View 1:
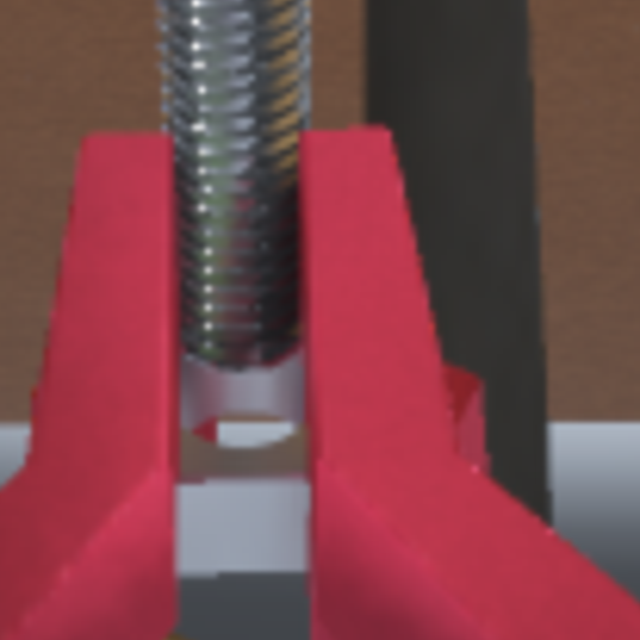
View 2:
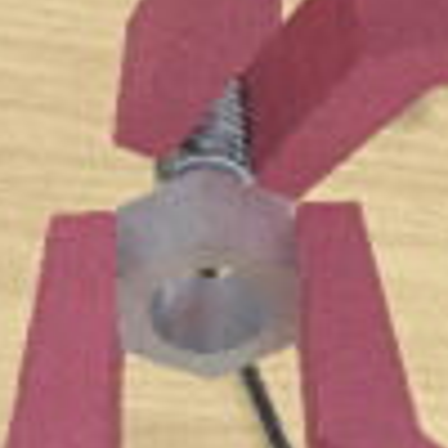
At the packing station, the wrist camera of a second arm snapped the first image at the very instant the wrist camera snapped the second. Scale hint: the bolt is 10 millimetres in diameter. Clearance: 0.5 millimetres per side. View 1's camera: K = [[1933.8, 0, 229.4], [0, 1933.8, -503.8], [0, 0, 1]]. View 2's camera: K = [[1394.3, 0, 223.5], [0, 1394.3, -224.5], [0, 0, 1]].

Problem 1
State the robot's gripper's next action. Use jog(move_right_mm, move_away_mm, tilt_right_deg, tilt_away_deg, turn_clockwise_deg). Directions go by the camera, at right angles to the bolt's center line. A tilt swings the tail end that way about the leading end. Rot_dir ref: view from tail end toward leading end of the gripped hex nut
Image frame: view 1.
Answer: jog(0.0, 0.1, 0, 0, 0)
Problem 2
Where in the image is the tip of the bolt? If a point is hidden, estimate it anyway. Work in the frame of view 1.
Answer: [241, 322]
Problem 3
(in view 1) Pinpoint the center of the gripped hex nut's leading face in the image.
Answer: [242, 382]
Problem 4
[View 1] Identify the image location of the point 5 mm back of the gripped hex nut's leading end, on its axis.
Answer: [244, 436]
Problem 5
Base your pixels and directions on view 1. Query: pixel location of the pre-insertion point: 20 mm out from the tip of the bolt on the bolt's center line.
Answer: [245, 535]
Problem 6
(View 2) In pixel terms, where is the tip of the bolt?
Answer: [204, 194]
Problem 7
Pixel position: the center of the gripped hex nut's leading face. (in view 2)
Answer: [206, 236]
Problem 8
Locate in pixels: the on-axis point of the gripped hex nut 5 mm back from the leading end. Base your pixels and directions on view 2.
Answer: [208, 280]
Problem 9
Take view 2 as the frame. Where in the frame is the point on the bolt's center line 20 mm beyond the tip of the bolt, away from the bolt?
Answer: [210, 373]
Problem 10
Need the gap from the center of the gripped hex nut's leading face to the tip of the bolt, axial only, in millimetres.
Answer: 5 mm
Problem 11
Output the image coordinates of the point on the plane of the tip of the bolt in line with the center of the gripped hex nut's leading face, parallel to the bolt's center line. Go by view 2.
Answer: [204, 194]
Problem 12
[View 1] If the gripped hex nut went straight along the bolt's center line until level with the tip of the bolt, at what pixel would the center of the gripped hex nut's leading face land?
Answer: [241, 323]
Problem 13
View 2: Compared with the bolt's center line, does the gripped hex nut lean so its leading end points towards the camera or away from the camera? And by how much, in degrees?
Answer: 0°
